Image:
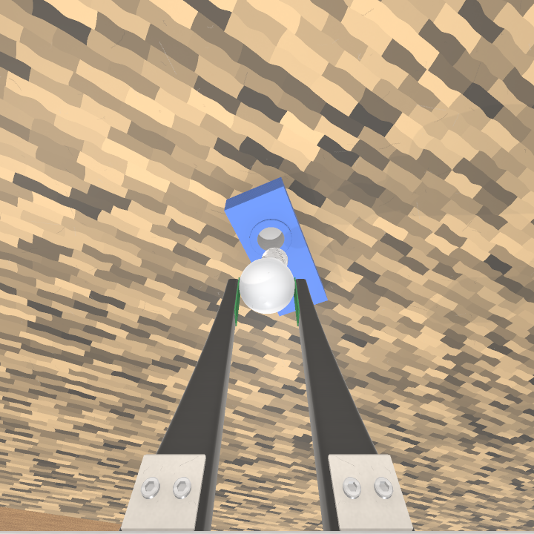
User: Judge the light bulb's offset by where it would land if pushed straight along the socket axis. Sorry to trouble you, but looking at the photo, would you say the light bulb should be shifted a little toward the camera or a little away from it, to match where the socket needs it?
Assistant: toward

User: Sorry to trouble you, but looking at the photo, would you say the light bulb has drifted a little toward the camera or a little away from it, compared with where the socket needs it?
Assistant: away

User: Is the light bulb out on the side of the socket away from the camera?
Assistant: Yes

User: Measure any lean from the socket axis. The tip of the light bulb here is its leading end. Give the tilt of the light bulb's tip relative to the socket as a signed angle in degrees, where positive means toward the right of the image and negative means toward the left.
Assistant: +9.5°

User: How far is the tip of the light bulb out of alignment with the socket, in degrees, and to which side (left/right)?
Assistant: 9.5 degrees, right

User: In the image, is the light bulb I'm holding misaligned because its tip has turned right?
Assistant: Yes

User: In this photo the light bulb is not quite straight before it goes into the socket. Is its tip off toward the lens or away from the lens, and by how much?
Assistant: Away from the lens, 9.2°

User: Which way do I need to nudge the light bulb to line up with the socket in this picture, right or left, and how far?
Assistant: Left, 1.5 mm

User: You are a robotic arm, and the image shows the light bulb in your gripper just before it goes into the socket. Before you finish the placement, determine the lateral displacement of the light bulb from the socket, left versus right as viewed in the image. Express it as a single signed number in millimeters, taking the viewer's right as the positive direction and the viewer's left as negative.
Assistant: +1.5 mm

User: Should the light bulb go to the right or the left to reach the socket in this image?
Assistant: The left
